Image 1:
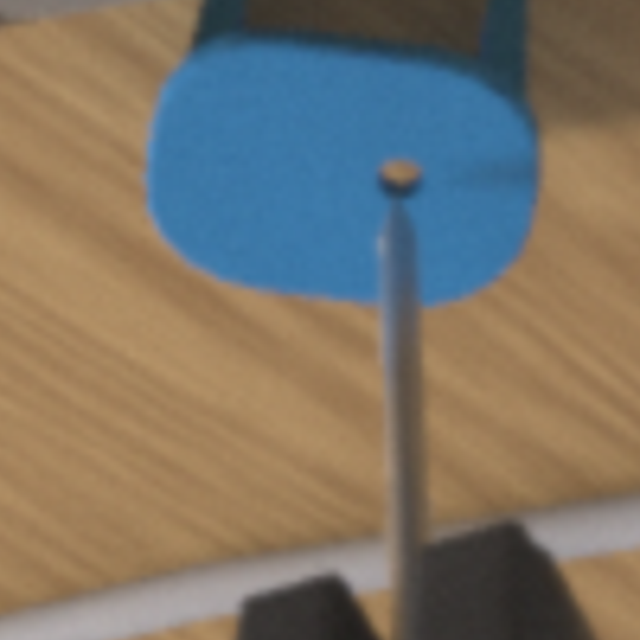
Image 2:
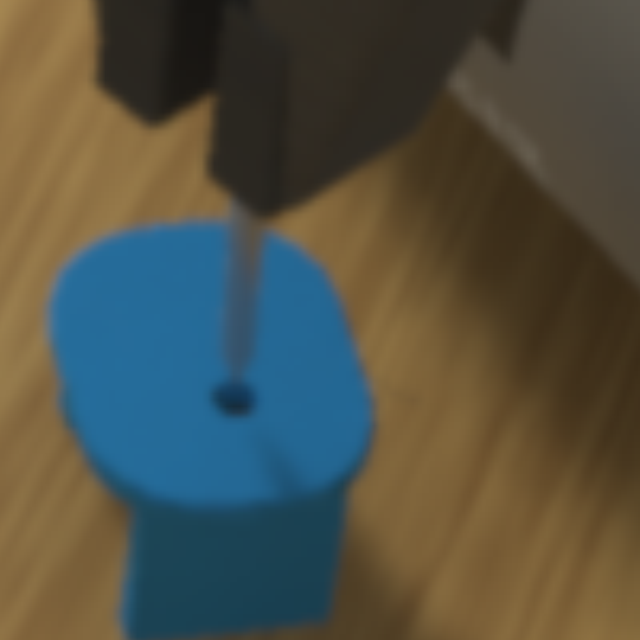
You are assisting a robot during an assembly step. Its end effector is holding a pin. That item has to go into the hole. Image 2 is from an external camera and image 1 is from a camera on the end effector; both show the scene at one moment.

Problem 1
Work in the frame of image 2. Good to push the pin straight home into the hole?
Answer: No. Swing the pin's back end 2.4° to the right and 7.1° away from the viewer, pivoting on its tip. Then slide it straight in.
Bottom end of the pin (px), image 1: [396, 197]
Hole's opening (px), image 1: [400, 180]
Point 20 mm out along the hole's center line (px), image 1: [381, 371]
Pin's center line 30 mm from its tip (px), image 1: [410, 541]
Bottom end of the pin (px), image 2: [236, 380]
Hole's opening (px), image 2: [234, 398]
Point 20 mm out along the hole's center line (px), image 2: [259, 225]
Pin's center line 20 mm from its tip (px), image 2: [246, 230]
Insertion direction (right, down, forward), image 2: [-0.03, 0.73, 0.68]
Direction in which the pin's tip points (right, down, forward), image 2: [0.03, 0.65, 0.76]
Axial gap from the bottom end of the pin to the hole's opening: 2.0 mm
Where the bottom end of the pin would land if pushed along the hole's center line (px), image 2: [233, 397]
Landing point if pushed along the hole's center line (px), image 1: [398, 180]
